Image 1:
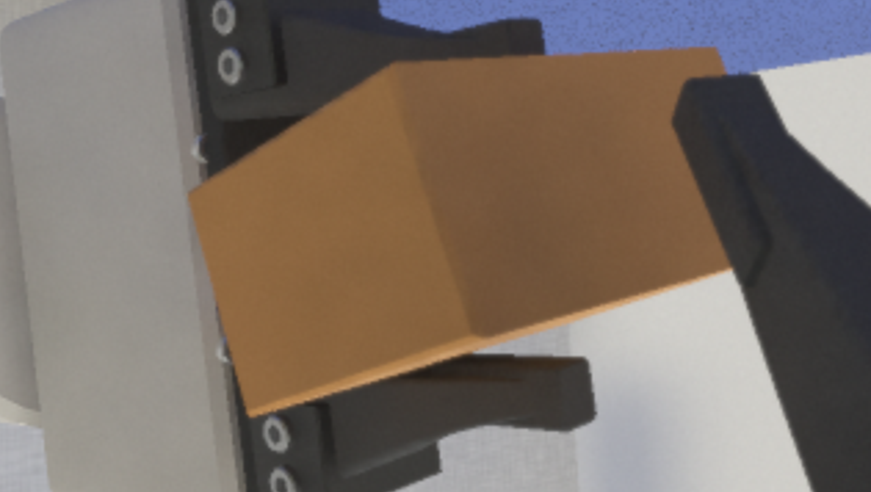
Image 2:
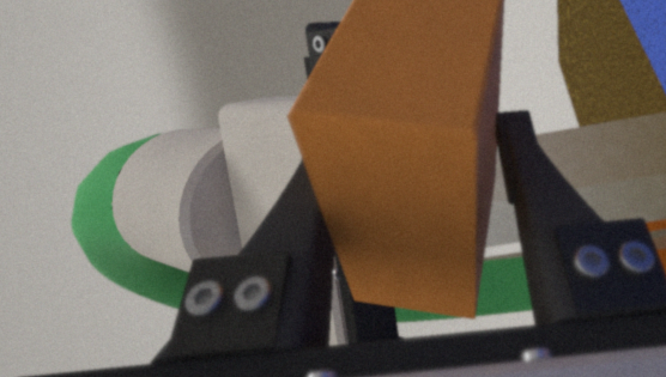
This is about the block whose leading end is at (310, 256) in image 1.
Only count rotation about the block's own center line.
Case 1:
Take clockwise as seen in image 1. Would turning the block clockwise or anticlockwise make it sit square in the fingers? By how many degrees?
clockwise, 15°

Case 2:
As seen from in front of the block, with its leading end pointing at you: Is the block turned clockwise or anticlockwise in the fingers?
anticlockwise

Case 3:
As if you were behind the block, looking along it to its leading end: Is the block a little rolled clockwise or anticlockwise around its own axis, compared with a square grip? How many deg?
clockwise, 15°
